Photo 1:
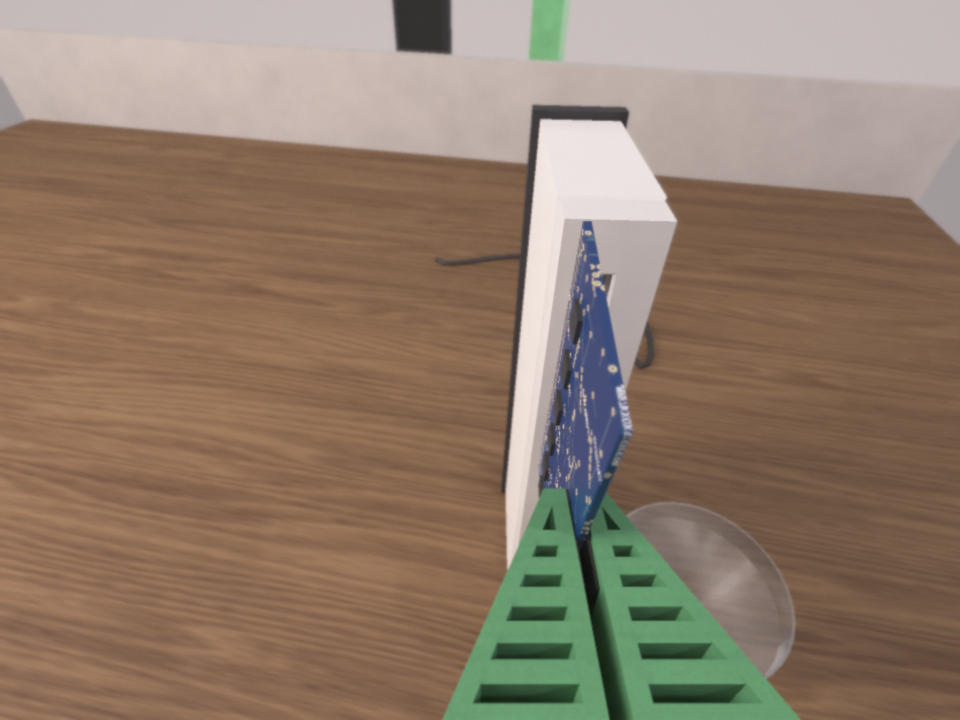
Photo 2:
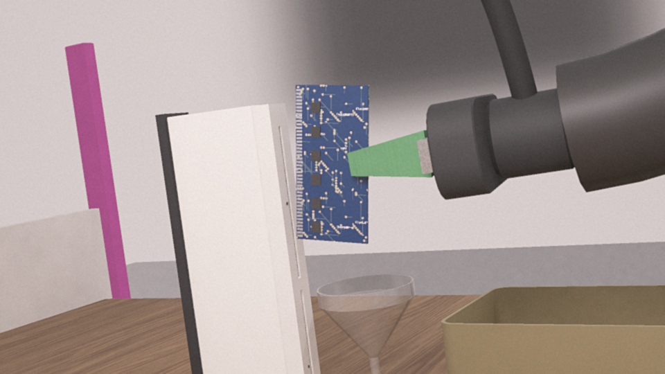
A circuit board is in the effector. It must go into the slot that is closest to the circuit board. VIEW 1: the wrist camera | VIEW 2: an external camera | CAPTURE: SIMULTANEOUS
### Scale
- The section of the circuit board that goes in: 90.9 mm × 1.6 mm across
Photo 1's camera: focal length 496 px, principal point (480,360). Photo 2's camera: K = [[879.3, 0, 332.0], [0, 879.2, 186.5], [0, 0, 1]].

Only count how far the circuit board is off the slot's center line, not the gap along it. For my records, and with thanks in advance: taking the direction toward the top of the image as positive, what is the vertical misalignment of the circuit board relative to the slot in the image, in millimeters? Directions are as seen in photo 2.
+23.4 mm
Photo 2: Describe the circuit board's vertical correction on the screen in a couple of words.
Move it down
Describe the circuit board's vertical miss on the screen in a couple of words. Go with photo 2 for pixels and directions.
Too far up
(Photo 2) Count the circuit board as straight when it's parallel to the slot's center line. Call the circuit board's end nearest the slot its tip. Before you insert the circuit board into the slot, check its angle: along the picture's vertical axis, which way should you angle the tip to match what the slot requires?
Down
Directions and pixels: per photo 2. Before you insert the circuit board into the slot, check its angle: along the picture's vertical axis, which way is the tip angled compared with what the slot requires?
Up
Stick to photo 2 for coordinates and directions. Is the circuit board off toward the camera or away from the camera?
toward the camera
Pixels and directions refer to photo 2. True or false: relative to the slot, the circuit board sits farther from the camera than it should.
False
